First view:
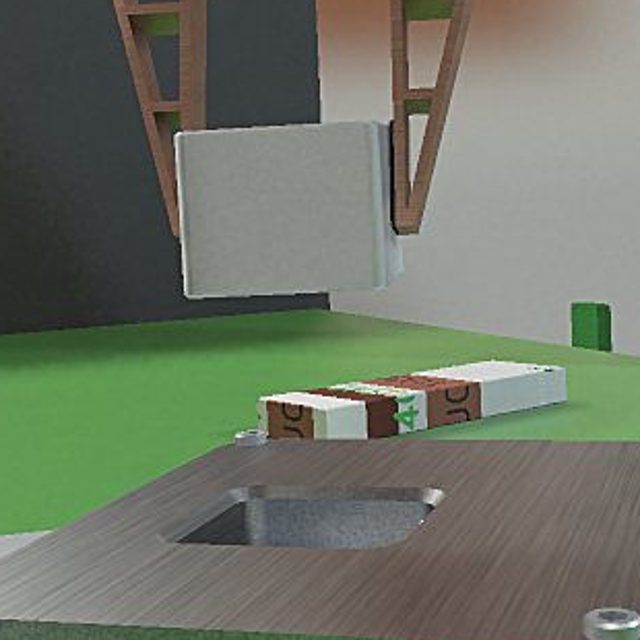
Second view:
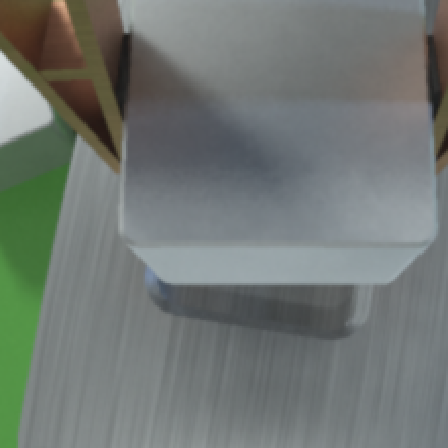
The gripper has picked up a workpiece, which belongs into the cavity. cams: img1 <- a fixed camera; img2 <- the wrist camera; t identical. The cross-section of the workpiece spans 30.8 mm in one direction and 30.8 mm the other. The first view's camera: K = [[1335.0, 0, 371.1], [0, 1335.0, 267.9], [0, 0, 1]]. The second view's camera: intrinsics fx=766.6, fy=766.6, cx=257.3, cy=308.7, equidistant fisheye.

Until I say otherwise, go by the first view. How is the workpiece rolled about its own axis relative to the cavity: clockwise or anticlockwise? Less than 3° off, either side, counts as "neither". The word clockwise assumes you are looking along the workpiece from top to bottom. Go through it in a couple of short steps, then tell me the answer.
Across its bottom, its midline runs from (209, 289) to (392, 281)
Matched to the cavity, that would run from (213, 288) to (390, 282)
So it's rolled about 9° anticlockwise
=> anticlockwise

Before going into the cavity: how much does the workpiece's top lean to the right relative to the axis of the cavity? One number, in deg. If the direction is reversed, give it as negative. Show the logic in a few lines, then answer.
Bottom at (300, 285)
20 mm back along its center line: (292, 160)
If it were straight, that would be at (294, 160)
The difference has a component of 1.4 px to the left
At about 6.31 px/mm, that's 1.4 / 6.31 = 0.2 mm
Its top leans asin(0.2 / 20) = 1° that way, so its bottom points to the right
=> -1

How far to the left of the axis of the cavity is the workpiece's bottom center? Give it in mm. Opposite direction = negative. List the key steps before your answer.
Bottom at (300, 285), cavity at (307, 513)
Gap along the axis ≈ 37.5 mm
Pushed straight in, it lands at (311, 517)
Its miss has a component of 3.4 px to the right
Scale that way ≈ 6.17 px/mm
Offset = 3.4 / 6.17 = 0.6 mm
=> -0.6

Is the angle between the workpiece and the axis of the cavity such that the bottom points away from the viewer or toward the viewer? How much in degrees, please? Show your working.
If it were straight, the workpiece would be seen about 86° from end-on
It's seen about 86° from end-on
Its top leans 86 - 86 = 0°
=> 0°

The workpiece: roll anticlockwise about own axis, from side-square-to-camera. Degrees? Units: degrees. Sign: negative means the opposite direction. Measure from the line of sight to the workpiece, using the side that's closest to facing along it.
-10

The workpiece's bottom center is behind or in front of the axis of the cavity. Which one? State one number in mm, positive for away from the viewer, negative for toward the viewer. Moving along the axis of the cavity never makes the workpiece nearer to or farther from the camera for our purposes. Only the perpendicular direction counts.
-2.8

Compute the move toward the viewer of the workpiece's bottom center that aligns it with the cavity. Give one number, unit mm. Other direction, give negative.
-2.8
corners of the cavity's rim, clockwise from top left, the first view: (159, 539), (244, 486), (439, 490), (385, 546)
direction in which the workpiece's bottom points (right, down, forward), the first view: [0.05, 1.00, 0.07]
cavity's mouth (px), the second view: (268, 217)
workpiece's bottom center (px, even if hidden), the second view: (277, 167)
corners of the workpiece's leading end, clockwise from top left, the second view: (167, 64), (386, 65), (394, 280), (160, 280)
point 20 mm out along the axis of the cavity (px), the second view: (268, 185)
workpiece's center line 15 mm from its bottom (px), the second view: (277, 128)
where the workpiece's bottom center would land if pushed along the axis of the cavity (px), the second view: (274, 231)
